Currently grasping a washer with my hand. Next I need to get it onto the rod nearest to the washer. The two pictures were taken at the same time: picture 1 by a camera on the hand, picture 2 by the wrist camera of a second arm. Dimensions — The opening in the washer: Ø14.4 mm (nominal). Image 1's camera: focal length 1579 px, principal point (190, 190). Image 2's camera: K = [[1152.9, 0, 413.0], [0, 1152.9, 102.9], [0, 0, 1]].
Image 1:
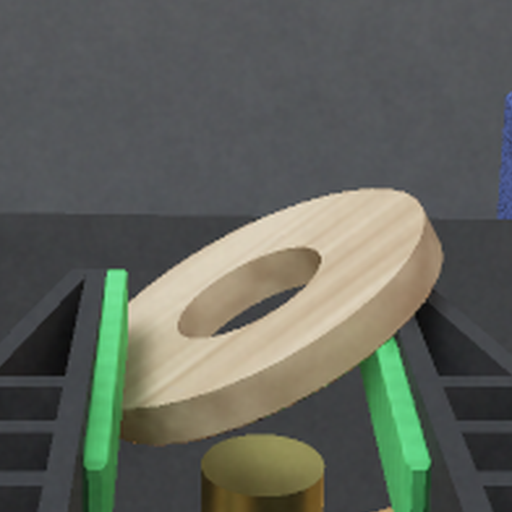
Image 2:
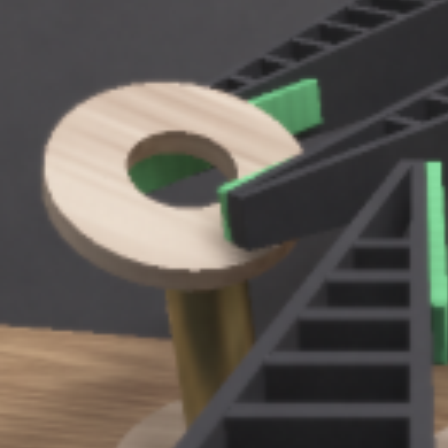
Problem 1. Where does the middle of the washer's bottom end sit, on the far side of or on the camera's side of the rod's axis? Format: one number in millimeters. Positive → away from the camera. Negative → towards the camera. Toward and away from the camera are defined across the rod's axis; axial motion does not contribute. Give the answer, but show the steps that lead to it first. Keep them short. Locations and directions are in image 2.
Image 2: bottom at (178, 190), rod at (205, 272)
Image 1: bottom at (268, 328), rod at (262, 464)
Let g be the gap along the axis, d the offset away from image 2's camera, and s the offset to the right in image 2
s ≈ -2.0 mm
In image 2 it looks 11.1 mm out along the axis: 0.9 g + 0.44 d = 11.1
In image 1 it looks 0.3 mm across the axis (right is positive): 0.86 d - 0.51 s = 0.3
Solving: g = 12.7 mm, d = -0.8 mm
Answer: -0.8
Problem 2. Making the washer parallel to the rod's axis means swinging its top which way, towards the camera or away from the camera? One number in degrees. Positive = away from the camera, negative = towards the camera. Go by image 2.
24
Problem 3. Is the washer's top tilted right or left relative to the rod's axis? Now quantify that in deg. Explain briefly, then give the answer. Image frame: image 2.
Bottom at (178, 190)
10 mm back along its center line: (189, 135)
If it were straight, that would be at (168, 119)
The difference has a component of 18.6 px right
At about 7.99 px/mm, that's 18.6 / 7.99 = 2.3 mm
Its top leans asin(2.3 / 10) = 13° that way, so its bottom points left
Answer: 13° right
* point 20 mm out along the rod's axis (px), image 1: (266, 262)
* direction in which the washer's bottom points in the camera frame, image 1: [0.46, 0.84, 0.28]
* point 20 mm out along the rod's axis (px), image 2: (186, 134)
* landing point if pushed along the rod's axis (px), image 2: (190, 276)
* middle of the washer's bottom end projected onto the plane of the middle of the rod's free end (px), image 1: (266, 453)
